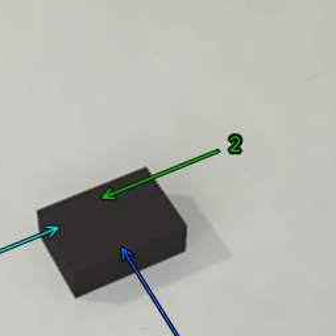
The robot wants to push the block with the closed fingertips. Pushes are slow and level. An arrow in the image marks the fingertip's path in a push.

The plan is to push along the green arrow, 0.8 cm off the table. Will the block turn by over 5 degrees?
Yes.
